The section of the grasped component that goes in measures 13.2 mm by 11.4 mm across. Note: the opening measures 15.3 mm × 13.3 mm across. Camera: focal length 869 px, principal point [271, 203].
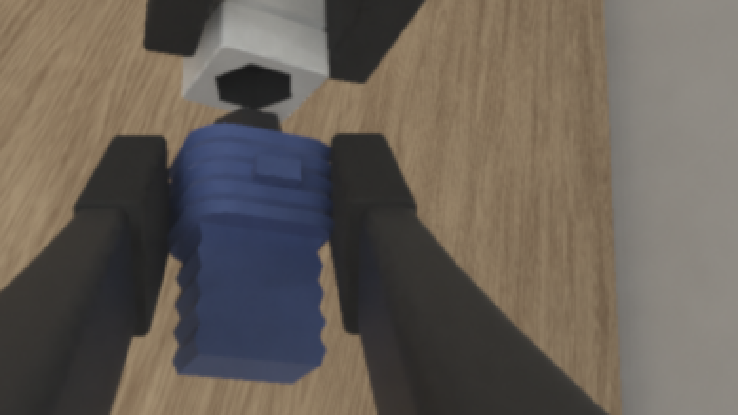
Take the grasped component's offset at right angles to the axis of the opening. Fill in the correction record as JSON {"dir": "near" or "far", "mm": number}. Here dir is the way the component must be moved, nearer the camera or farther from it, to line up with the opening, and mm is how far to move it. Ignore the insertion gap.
{"dir": "near", "mm": 2}
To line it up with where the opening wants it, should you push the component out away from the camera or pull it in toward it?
Pull in
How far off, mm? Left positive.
1 mm
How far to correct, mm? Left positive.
-1 mm
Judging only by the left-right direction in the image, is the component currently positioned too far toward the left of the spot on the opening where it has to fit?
Yes
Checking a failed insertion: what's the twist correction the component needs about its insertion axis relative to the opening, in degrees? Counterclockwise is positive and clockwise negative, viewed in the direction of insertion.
-7°
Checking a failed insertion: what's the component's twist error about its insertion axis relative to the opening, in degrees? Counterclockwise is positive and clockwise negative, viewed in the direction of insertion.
7°
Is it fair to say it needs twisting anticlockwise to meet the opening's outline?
No
